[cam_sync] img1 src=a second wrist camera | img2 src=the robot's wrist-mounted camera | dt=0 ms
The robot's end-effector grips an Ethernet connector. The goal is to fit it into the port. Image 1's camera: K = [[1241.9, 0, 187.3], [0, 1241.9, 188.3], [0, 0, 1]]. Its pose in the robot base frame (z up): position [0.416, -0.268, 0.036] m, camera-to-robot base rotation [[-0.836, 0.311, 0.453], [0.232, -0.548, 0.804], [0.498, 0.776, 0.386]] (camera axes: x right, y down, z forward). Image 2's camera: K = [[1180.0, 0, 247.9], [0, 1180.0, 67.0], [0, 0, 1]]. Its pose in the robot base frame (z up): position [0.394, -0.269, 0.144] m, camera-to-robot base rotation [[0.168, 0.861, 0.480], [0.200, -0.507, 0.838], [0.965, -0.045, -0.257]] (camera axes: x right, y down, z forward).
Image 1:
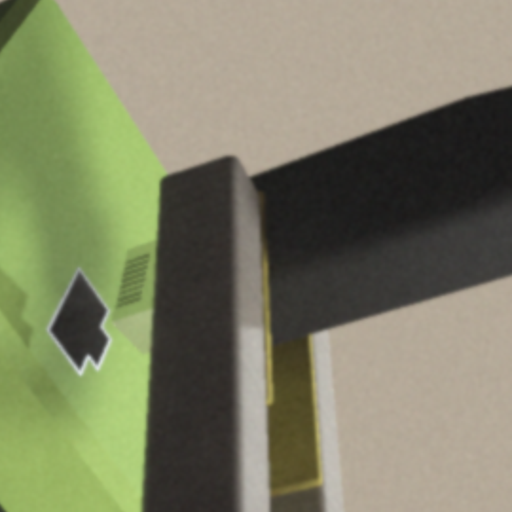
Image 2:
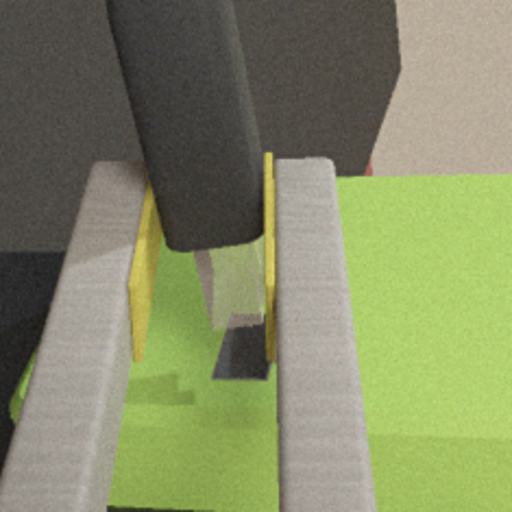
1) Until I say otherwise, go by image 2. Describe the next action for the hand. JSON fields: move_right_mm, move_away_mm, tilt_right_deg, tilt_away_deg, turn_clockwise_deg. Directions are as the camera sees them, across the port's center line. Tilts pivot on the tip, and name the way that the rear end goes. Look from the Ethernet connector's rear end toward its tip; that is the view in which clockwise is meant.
{"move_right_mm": 0.0, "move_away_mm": -0.1, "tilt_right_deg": 0, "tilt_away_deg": 0, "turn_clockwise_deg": 12}
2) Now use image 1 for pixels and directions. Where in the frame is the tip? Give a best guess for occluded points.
(133, 301)
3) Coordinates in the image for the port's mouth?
(79, 320)
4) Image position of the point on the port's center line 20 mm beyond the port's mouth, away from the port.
(214, 275)
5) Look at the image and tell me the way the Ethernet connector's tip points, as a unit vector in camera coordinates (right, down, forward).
[-0.84, 0.31, 0.45]
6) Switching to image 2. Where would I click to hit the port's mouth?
(248, 345)
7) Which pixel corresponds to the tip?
(238, 298)
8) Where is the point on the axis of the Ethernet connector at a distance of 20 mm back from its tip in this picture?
(210, 173)
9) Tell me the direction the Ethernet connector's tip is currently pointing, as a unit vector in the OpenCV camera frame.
[0.17, 0.86, 0.48]
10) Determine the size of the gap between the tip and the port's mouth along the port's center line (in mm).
8.3
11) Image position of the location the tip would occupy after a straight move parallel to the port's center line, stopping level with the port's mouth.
(248, 345)
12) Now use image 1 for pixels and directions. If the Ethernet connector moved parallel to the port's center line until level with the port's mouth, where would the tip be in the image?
(79, 319)
